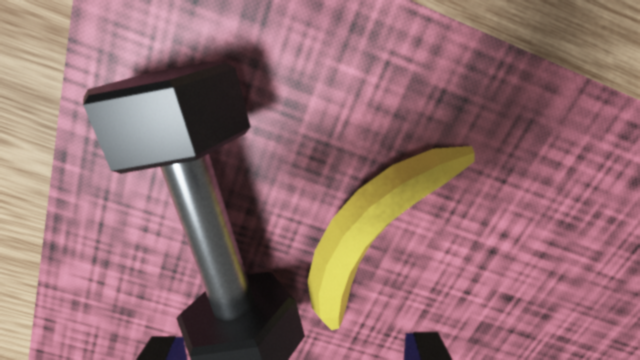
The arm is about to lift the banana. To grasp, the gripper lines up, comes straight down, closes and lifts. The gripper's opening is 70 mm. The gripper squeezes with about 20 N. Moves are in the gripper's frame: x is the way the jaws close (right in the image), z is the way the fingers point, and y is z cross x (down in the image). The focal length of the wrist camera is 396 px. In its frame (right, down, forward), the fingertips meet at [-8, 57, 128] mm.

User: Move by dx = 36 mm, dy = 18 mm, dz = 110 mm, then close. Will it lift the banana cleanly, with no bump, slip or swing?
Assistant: Yes.
